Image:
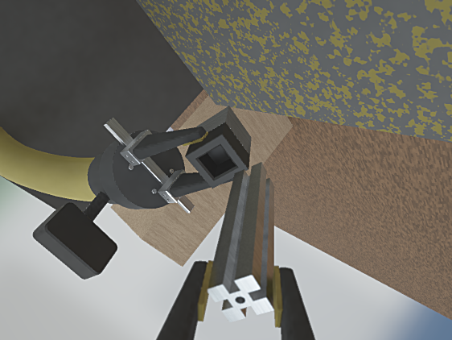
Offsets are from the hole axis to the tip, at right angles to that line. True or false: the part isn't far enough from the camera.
True
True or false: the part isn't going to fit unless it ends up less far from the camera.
False
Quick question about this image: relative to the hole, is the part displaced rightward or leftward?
It's displaced rightward.
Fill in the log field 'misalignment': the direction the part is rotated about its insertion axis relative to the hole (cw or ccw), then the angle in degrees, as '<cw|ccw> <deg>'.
cw 6.3
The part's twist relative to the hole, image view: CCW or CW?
CW
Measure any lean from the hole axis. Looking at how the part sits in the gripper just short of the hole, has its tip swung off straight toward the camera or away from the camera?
Its tip has swung 6.1° away from the camera.
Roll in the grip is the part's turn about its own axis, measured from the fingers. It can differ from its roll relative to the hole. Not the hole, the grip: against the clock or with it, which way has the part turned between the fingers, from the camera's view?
against
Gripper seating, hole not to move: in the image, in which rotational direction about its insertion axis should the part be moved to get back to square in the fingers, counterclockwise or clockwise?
Clockwise
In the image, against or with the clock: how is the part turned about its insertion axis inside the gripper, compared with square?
against the clock
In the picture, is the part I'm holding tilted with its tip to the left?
No
